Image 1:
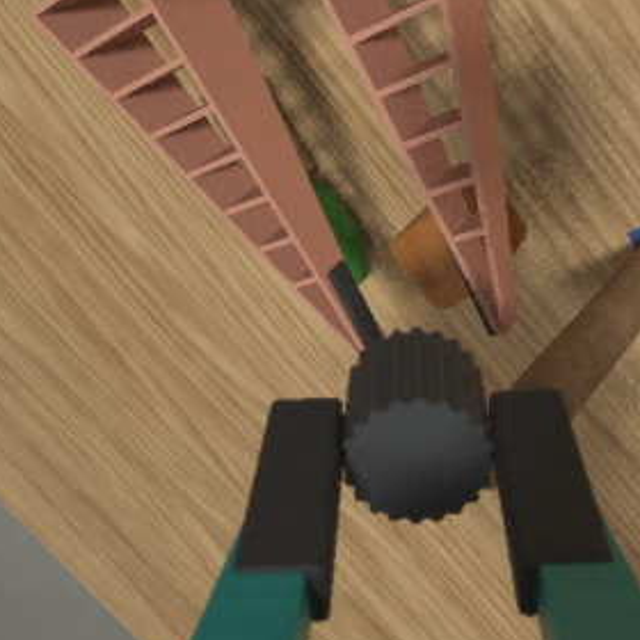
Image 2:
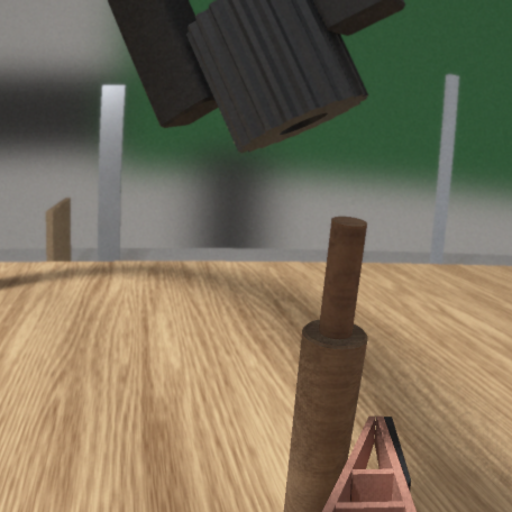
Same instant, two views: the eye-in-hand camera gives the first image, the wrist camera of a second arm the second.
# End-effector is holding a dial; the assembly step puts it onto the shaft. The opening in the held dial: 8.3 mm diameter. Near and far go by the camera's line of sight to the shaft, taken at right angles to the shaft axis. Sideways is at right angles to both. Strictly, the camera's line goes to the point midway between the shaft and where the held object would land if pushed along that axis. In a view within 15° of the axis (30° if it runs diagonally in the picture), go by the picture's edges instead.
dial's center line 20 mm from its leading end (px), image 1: (417, 459)
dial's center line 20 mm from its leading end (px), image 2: (253, 15)
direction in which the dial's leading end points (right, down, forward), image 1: [0.01, -0.49, 0.87]

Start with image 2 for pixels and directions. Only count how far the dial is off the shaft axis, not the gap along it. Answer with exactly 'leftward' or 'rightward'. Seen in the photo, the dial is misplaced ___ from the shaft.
leftward

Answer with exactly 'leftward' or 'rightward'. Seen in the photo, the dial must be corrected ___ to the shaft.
rightward
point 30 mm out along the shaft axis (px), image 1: (405, 564)
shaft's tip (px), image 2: (349, 221)
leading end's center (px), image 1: (415, 387)
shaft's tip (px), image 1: (481, 474)
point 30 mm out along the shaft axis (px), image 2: (366, 84)

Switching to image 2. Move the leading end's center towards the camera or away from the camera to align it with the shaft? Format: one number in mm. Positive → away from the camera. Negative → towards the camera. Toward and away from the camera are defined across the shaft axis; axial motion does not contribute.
+32

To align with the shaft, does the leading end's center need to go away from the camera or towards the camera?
away

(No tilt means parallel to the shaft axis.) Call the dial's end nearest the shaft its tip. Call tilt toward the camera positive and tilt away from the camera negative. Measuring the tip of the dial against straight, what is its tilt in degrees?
+12°

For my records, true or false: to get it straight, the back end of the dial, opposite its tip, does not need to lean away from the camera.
True
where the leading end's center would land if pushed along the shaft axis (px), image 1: (479, 328)
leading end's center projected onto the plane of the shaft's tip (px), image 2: (290, 261)
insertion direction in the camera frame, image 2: [-0.10, 0.92, 0.39]
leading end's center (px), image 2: (303, 123)

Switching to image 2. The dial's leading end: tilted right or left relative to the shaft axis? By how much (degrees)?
right, 30°

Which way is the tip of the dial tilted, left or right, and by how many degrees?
Right, 30 degrees

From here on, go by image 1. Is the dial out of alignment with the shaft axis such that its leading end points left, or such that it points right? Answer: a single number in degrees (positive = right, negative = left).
-26

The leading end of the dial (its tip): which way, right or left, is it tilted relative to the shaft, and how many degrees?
Left, 26°
